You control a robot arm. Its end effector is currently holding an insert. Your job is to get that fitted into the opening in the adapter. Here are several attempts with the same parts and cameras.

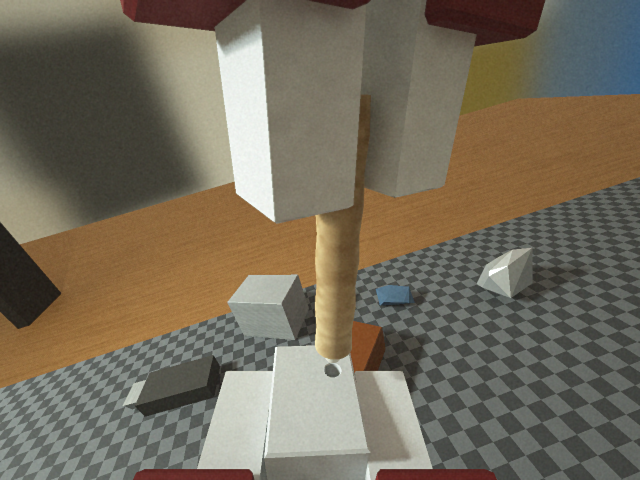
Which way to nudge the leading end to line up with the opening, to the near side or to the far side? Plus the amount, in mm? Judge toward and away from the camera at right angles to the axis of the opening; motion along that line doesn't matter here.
0.1 mm to the near side
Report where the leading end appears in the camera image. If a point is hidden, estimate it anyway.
(332, 356)
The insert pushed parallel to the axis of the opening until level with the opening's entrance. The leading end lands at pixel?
(332, 369)
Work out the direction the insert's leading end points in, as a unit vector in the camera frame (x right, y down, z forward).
[0.00, 0.89, 0.45]

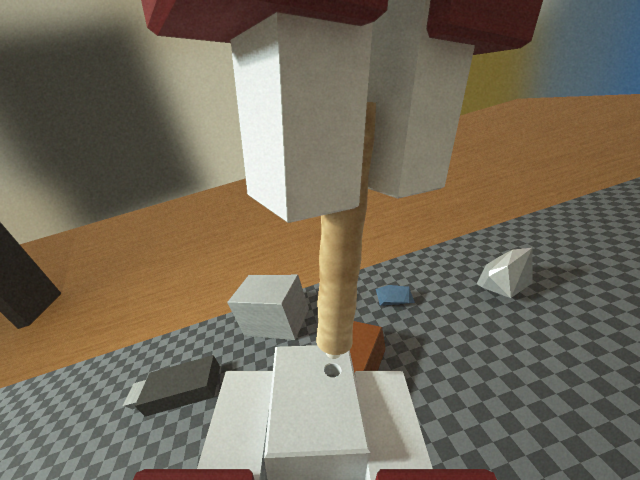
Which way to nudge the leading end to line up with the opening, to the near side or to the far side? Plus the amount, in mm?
2.3 mm to the near side
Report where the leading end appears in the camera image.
(333, 353)
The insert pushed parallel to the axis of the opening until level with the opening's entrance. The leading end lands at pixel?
(333, 363)
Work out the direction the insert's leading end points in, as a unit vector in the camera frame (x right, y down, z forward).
[-0.02, 0.90, 0.44]

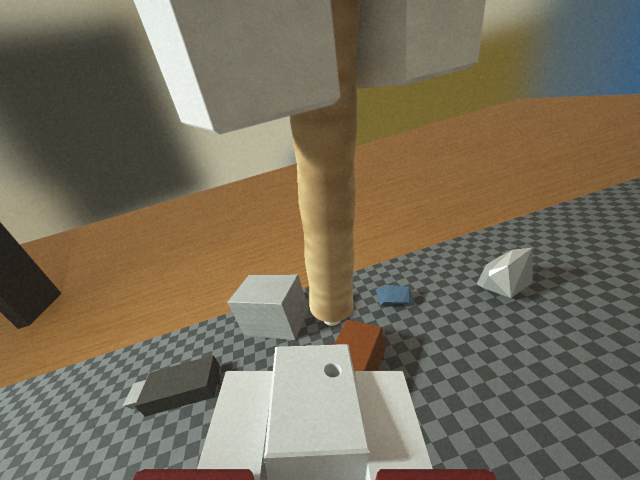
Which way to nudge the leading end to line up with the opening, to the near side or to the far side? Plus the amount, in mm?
3.5 mm to the far side
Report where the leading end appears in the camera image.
(332, 318)
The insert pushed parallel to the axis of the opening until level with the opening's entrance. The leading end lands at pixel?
(329, 380)
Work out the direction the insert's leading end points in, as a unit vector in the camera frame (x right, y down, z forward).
[0.07, 0.82, 0.57]

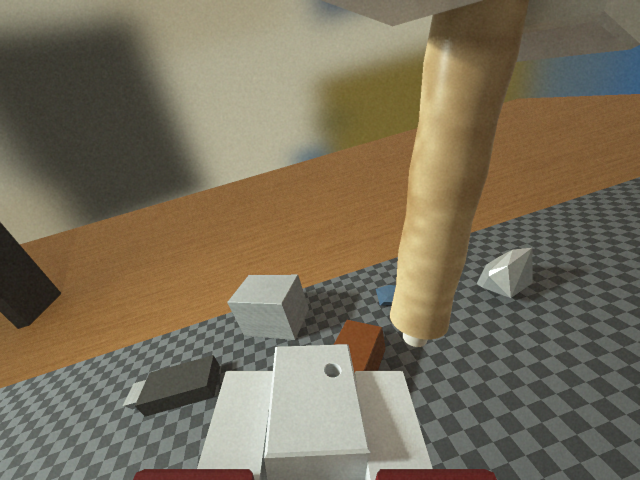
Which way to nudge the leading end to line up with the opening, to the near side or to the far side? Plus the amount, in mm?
11.8 mm to the far side
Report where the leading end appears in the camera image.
(414, 338)
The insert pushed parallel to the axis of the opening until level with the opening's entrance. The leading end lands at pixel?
(395, 427)
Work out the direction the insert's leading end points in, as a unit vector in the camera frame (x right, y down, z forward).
[0.01, 0.90, 0.44]

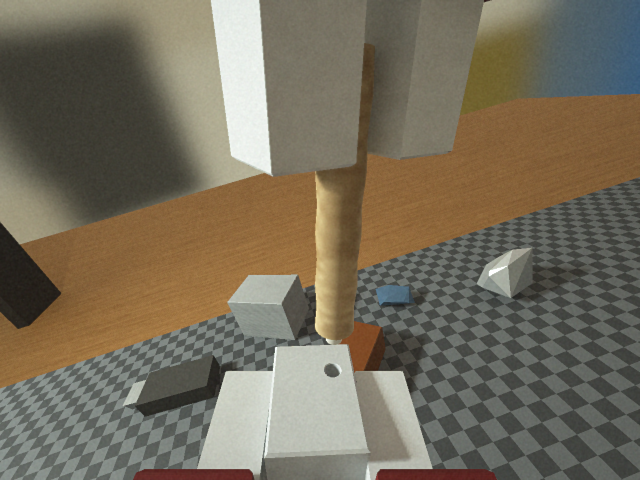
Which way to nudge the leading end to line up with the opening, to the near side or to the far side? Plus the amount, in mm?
0.0 mm
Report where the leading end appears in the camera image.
(333, 339)
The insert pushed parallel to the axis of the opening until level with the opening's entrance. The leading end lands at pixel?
(332, 370)
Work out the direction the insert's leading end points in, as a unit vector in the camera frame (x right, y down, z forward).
[0.00, 0.89, 0.45]

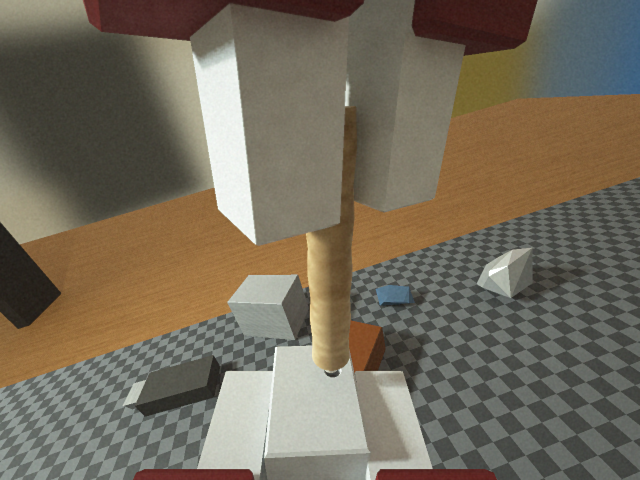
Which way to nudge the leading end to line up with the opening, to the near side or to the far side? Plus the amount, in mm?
1.6 mm to the far side
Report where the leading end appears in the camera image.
(330, 366)
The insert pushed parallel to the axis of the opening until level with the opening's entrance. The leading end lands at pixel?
(330, 374)
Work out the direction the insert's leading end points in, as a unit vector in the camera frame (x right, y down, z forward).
[0.04, 0.88, 0.48]

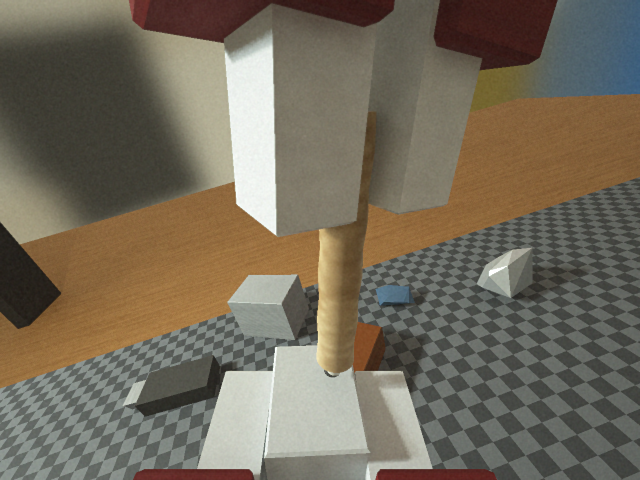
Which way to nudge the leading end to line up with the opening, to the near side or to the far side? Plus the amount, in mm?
1.9 mm to the far side
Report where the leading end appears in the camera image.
(334, 369)
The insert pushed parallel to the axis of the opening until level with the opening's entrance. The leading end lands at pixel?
(334, 376)
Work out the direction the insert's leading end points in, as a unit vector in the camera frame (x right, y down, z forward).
[-0.01, 0.89, 0.45]

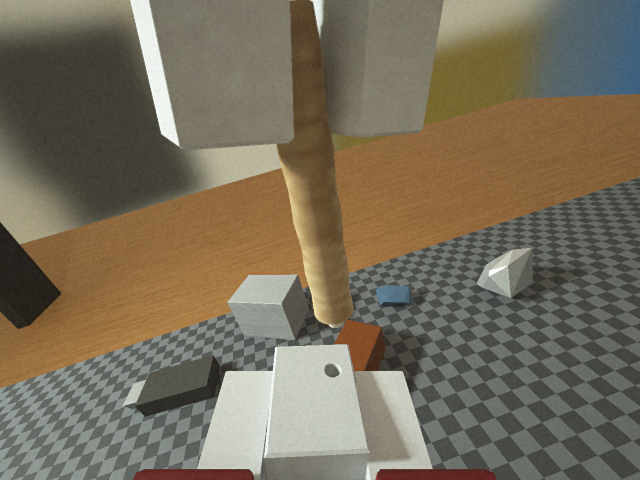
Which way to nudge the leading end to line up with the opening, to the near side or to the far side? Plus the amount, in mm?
1.2 mm to the near side
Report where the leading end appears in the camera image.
(335, 322)
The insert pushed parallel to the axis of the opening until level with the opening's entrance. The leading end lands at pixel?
(333, 366)
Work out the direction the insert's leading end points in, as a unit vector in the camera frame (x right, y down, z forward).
[0.16, 0.83, 0.53]
